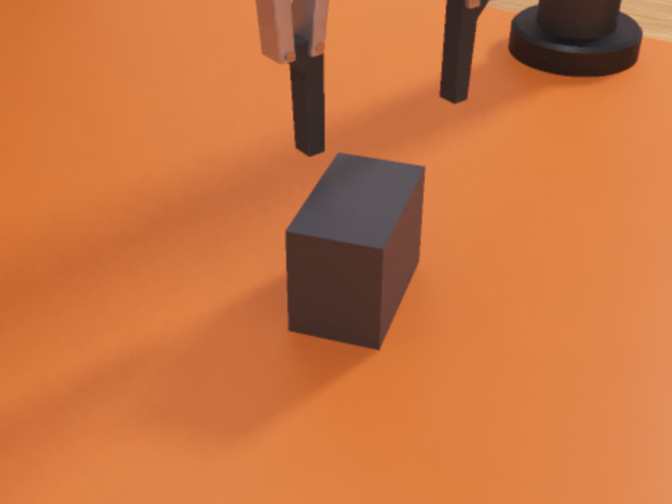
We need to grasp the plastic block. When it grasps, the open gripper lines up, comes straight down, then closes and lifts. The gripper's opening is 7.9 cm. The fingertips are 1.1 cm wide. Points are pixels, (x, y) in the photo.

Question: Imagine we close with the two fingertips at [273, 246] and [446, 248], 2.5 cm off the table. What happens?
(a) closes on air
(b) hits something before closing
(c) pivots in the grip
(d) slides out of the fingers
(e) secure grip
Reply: e
